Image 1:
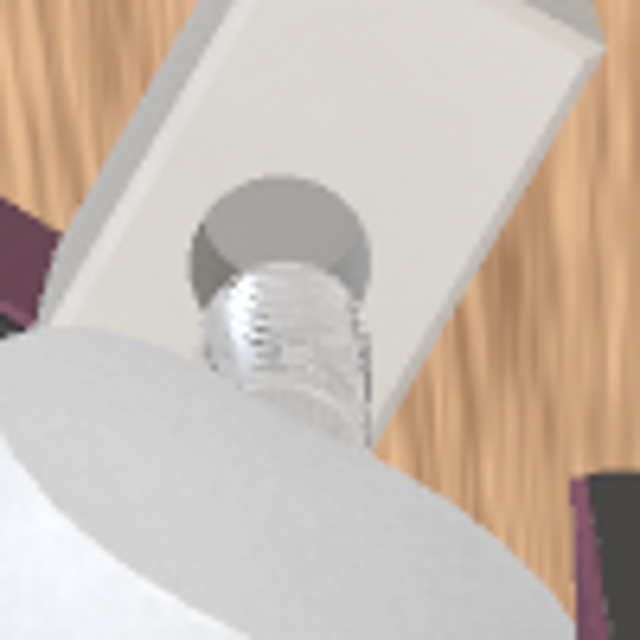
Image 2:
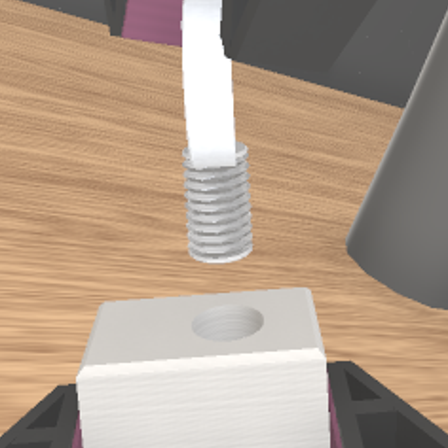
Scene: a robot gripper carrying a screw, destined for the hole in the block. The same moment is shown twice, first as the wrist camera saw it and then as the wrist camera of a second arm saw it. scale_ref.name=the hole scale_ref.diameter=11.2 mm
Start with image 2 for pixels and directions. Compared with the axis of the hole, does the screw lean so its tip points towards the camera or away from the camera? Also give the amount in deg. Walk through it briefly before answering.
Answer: If it were straight, the screw would be seen about 67° from end-on
It's seen about 67° from end-on
Its tail end leans 67 - 67 = 0°
Final answer: 0°

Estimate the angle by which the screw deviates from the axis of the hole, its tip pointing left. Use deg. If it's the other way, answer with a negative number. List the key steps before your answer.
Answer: Tip at [220, 251]
30 mm back along its center line: [209, 55]
If it were straight, that would be at [207, 55]
The difference has a component of 2.5 px right
At about 6.93 px/mm, that's 2.5 / 6.93 = 0.4 mm
Its tail end leans asin(0.4 / 30) = 1° that way, so its tip points left
Final answer: 1
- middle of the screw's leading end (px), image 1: [284, 340]
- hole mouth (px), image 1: [280, 264]
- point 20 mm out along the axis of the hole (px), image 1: [271, 406]
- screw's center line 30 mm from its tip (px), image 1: [267, 613]
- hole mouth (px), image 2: [227, 322]
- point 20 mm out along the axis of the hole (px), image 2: [219, 197]
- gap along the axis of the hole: 11.4 mm
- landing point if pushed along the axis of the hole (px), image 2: [225, 321]
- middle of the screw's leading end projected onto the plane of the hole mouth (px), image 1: [288, 263]

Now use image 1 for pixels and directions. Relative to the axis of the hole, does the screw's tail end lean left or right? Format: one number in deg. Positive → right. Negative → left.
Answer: 0
